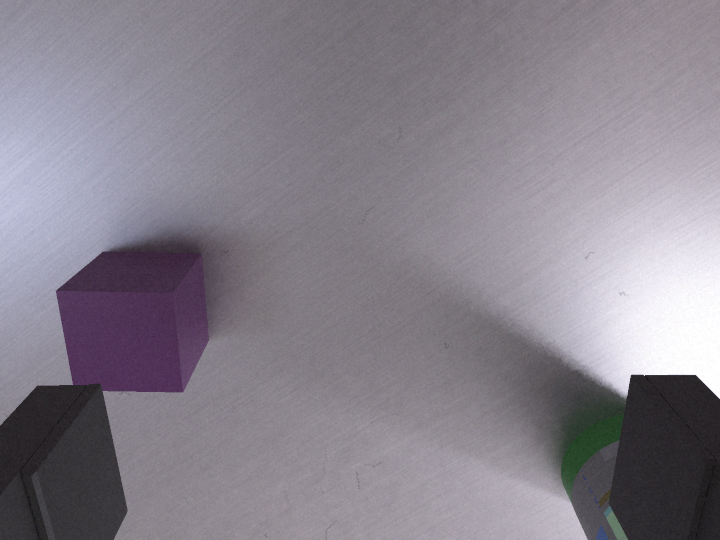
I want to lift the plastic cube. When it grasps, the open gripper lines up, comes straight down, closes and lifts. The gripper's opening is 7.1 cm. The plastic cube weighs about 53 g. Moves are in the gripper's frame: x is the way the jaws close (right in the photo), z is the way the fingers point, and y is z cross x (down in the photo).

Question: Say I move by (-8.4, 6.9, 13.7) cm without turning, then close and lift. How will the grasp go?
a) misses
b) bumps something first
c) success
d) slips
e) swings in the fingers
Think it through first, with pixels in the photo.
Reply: Open fingertips: (67, 372) and (243, 369)
Their height above the table: 1.4 cm
Way in: clear.
The fingers overlap it by 2.5 cm from their tips.
Width at the pads: 3.8 cm
Once gripped, the pads press on it head-on.
Weight: about 53 g
Center of mass: (141, 318), 1.9 cm horizontally from the middle of where it's gripped
The pads can hold that.
Answer: c

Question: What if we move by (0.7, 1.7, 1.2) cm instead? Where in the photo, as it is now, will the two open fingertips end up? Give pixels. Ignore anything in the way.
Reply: (198, 484) and (613, 477)

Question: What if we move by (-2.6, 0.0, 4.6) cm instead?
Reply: (77, 311) and (406, 305)

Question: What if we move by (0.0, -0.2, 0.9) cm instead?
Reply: (135, 401) and (596, 393)

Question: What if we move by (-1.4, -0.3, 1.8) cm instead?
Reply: (71, 366) and (492, 358)
